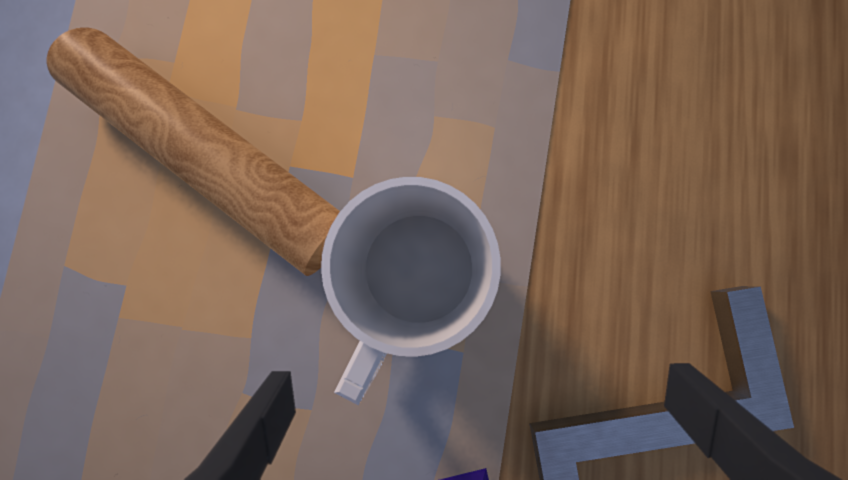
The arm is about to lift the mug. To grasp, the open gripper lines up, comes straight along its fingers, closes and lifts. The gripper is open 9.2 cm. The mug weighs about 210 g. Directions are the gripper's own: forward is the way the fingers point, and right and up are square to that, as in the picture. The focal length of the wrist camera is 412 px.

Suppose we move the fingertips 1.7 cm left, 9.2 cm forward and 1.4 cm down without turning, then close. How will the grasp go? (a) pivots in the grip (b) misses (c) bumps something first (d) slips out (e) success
e
